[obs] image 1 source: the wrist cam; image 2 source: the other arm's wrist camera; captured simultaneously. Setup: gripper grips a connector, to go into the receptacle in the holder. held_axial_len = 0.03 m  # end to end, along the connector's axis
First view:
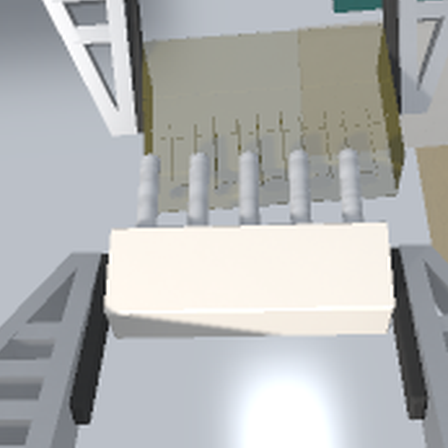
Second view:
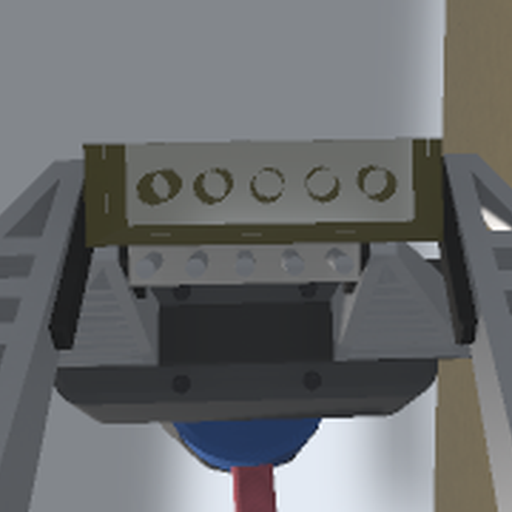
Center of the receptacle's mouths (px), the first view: x=274, y=187
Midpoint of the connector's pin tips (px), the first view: x=249, y=157
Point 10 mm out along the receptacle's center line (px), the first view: x=279, y=236
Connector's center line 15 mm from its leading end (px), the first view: x=249, y=237
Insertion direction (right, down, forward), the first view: [-0.06, -0.90, 0.44]
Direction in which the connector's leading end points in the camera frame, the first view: [0.00, -0.88, 0.47]
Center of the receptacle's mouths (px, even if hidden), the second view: x=269, y=182
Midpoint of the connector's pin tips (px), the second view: x=245, y=267
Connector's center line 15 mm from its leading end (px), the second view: x=244, y=258
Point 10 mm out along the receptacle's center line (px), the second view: x=271, y=179
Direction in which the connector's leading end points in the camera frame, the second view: [0.04, 0.01, -1.00]
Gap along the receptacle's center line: 2.7 mm
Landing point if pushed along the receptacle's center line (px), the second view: x=244, y=269
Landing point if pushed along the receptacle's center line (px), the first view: x=248, y=143

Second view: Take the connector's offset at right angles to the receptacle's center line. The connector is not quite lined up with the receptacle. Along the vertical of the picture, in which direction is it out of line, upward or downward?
Downward

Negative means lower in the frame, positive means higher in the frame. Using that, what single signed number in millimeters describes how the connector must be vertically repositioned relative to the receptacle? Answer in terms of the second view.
+13.8 mm

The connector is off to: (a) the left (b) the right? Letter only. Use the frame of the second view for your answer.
a

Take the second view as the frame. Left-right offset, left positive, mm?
4.0 mm

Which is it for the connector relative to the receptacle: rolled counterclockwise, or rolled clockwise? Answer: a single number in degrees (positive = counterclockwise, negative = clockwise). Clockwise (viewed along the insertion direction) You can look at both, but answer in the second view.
0

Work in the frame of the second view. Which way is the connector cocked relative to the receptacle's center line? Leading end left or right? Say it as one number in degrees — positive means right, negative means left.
3
